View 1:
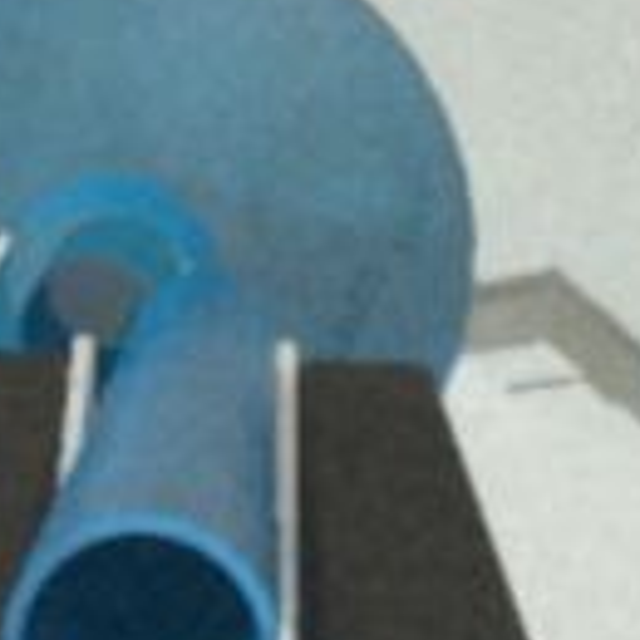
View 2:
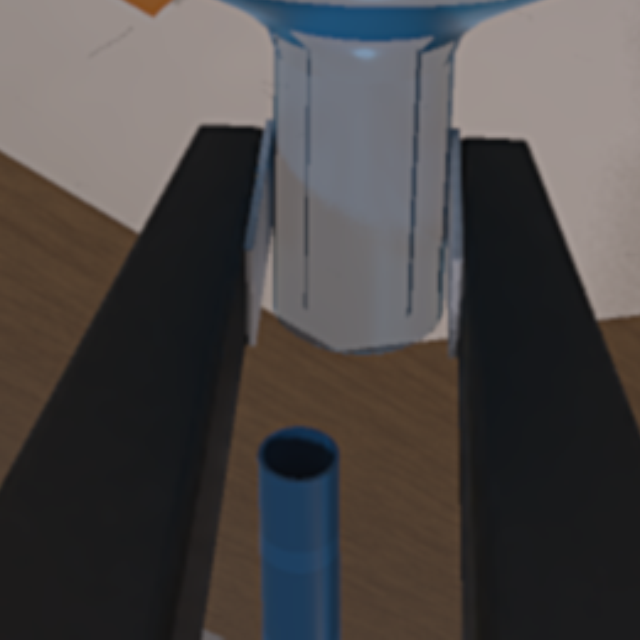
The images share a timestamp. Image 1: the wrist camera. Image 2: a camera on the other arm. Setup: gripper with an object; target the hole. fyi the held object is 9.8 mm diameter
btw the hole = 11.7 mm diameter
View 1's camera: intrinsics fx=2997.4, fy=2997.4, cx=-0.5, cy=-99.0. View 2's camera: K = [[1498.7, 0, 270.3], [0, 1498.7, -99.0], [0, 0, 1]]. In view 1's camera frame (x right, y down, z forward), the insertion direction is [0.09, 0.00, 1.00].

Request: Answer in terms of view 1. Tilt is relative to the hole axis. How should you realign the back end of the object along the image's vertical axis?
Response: Tilt it down
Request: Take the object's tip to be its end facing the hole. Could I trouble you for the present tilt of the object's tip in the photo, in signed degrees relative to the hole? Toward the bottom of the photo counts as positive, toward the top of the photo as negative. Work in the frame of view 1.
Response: +2°
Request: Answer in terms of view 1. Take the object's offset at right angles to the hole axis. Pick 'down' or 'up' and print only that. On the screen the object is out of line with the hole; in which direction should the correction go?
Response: down
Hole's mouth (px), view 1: (93, 332)
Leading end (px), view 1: (204, 342)
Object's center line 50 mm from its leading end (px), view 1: (183, 445)
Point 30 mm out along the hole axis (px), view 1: (68, 397)
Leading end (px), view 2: (298, 453)
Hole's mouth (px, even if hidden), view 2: (357, 305)
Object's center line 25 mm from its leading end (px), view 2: (301, 615)
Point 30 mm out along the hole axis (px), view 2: (351, 529)
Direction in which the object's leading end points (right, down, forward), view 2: [-0.02, -0.94, -0.35]
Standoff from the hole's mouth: 0.025 m
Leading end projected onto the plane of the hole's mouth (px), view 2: (301, 267)
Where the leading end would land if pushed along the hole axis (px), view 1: (211, 292)
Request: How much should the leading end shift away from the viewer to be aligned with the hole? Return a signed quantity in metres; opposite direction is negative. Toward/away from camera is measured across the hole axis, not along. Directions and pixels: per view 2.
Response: -0.007
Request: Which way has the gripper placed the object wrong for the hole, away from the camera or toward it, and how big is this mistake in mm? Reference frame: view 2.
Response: Away from the camera, 7 mm.
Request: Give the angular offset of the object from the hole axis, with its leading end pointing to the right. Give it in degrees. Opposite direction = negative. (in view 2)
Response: -1
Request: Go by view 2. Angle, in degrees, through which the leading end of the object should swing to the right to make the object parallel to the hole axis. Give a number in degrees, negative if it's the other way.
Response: 1
